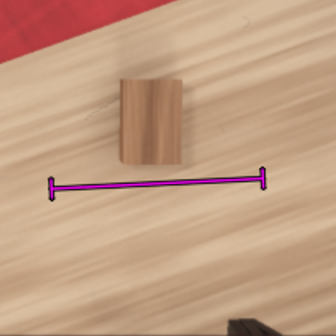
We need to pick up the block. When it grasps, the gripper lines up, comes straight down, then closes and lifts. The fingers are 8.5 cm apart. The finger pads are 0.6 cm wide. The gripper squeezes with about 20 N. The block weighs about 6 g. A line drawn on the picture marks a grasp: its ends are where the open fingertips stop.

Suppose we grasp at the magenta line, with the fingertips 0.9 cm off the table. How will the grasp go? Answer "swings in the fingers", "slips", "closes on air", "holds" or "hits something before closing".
closes on air
